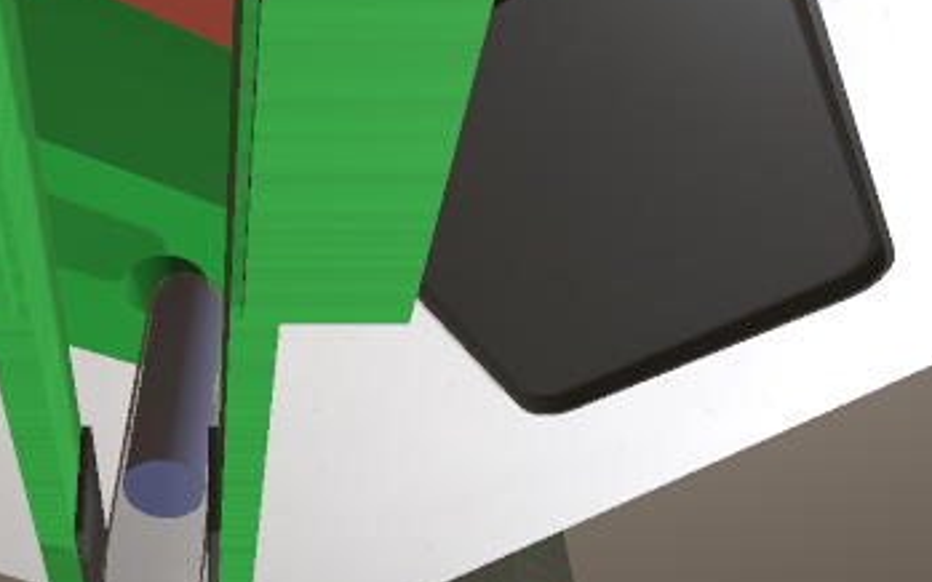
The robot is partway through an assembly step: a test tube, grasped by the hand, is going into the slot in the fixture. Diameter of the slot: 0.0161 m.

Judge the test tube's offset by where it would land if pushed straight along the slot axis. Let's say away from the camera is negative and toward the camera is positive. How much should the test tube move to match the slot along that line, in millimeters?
-4.1 mm
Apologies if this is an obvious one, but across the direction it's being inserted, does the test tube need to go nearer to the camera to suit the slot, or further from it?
further
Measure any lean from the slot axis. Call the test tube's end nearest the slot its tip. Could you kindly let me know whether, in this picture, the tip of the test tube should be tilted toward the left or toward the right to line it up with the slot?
The tip should be tilted toward the left.
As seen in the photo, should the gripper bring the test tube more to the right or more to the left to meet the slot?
It should bring it more to the left.
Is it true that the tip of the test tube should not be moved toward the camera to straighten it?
No
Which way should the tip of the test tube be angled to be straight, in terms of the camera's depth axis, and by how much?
Toward the camera, 13°
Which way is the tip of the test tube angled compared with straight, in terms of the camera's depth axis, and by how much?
Away from the camera, 13°
